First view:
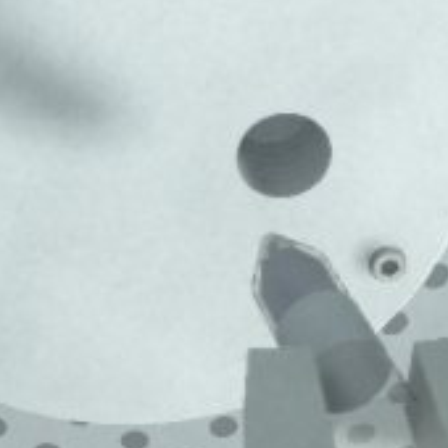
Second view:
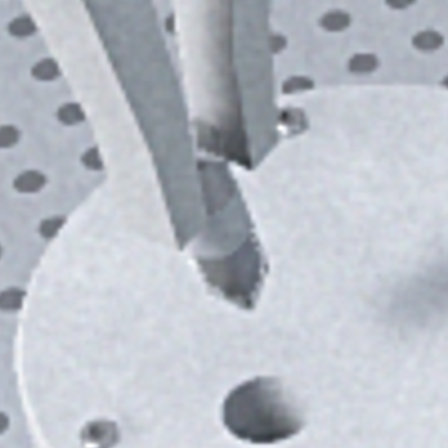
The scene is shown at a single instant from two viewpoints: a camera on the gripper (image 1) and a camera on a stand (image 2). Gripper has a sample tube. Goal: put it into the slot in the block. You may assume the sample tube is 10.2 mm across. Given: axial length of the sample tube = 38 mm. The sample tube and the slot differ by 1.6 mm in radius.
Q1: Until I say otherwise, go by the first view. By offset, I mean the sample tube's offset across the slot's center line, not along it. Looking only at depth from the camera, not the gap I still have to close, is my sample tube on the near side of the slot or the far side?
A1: It's on the far side.

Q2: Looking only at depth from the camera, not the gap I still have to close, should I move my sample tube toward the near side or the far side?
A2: Toward the near side.

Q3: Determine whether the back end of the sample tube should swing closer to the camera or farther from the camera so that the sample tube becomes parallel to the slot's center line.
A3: closer

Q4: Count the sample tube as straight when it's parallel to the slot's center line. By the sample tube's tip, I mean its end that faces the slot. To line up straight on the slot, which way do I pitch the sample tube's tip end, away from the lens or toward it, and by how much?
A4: Away from the lens, 3°

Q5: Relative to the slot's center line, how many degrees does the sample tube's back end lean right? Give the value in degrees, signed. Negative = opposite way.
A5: 10

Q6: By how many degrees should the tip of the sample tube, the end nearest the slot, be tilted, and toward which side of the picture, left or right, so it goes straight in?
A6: 10° to the right

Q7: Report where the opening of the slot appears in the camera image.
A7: (284, 156)

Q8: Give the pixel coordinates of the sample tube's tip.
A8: (269, 240)

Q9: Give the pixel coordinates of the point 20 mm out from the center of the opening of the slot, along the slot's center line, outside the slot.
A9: (304, 230)

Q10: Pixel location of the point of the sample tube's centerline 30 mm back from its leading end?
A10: (351, 384)

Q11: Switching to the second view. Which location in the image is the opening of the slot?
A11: (267, 409)

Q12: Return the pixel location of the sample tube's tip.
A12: (248, 305)

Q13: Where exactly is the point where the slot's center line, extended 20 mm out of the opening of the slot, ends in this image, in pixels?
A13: (250, 314)

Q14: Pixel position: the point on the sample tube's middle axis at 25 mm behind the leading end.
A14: (205, 203)

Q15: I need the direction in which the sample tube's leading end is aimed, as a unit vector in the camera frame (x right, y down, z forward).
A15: [0.12, 0.49, 0.86]

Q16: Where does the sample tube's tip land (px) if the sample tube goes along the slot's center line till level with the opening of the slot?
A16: (262, 384)

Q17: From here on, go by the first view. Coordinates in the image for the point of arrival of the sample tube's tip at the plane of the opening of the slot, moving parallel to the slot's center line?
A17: (255, 177)
